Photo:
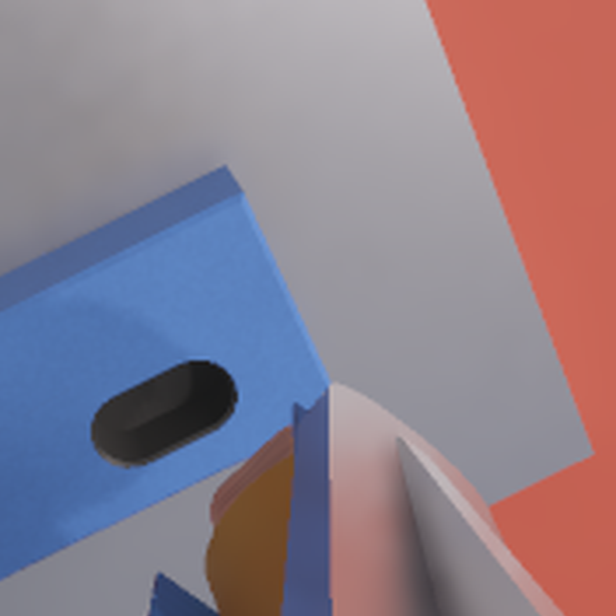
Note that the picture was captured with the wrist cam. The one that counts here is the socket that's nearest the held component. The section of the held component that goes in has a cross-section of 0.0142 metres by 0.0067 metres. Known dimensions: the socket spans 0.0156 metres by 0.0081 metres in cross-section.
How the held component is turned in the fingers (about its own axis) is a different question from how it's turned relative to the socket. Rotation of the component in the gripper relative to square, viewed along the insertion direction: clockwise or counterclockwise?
Clockwise
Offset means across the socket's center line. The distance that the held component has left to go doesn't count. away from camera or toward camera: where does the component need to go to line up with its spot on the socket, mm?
away from camera, 0.7 mm
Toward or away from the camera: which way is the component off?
Toward the camera
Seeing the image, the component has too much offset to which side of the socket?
The right
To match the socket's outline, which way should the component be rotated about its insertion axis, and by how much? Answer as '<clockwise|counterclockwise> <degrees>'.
clockwise 19
